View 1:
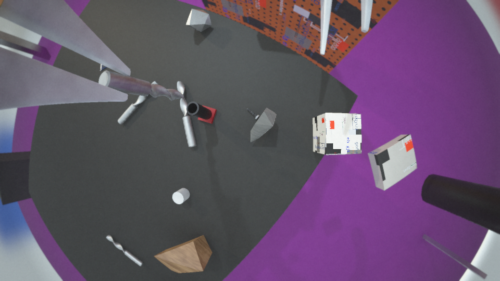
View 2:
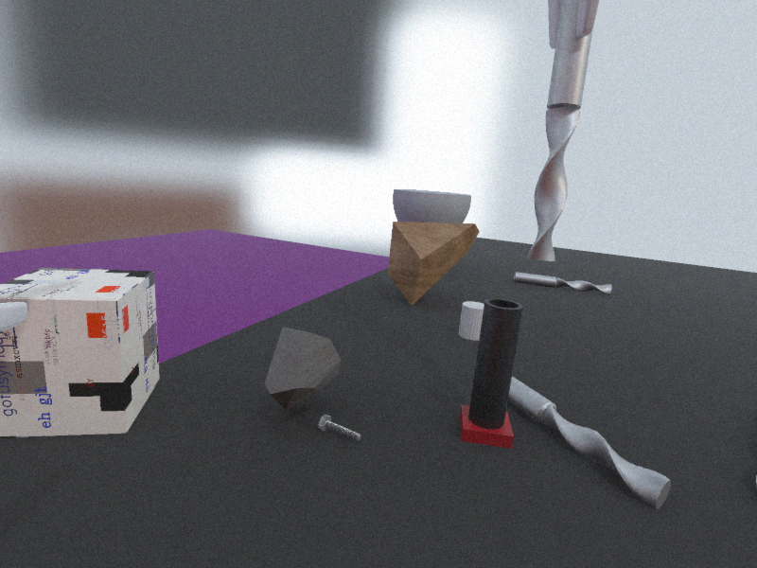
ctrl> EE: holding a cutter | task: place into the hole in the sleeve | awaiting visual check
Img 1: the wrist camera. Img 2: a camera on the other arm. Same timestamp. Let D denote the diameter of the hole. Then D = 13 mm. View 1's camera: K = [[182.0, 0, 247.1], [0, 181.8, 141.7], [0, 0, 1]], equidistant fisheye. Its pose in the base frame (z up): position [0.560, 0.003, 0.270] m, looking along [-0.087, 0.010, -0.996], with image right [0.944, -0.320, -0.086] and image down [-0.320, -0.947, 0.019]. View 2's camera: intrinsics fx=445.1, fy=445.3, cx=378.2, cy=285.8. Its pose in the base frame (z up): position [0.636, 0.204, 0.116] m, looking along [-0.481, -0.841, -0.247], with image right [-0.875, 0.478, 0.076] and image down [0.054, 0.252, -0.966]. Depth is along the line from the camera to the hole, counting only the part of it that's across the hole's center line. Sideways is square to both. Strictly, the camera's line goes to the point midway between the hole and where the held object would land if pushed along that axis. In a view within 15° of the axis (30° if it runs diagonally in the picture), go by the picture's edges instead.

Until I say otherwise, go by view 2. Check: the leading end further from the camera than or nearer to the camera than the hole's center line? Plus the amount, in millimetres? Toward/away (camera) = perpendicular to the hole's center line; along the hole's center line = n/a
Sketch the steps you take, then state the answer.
View 2: leading end at (540, 259), hole at (503, 303)
View 1: leading end at (178, 96), hole at (192, 108)
Let g be the gap along the axis, d the offset away from view 2's camera, and s the offset to the right in view 2
s ≈ 12.2 mm
In view 2 it looks 20.3 mm out along the axis: 0.97 g + 0.25 d - 0.01 s = 20.3
In view 1 it looks -6.1 mm across the axis (down is positive): 1.0 d - 0.09 s = -6.1
Solving: g = 22.3 mm, d = -5.0 mm
Answer: Nearer, 5.0 mm
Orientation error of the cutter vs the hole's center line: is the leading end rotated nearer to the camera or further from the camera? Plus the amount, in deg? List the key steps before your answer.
If it were straight, the cutter would be seen about 81° from end-on
It's seen about 87° from end-on
Its rear end leans 87 - 81 = 6° further from the camera, so its leading end points nearer to the camera
Answer: Nearer, 6 deg
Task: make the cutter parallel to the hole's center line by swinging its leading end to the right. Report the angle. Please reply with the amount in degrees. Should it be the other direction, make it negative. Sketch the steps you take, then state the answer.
Leading end at (540, 259)
50 mm back along its center line: (559, 135)
If it were straight, that would be at (562, 133)
The difference has a component of 2.1 px to the left
At about 2.71 px/mm, that's 2.1 / 2.71 = 0.8 mm
Its rear end leans asin(0.8 / 50) = 1° that way, so its leading end points to the right
Answer: -1
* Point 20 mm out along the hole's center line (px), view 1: (185, 105)
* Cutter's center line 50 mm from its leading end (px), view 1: (152, 90)
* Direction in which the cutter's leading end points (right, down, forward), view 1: [0.12, -0.11, 0.99]
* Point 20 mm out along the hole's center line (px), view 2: (510, 259)
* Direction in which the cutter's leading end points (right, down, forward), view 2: [-0.09, 0.98, 0.15]
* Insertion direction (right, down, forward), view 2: [-0.08, 0.97, 0.25]
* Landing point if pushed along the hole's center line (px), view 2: (532, 311)
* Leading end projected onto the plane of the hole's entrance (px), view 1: (186, 100)
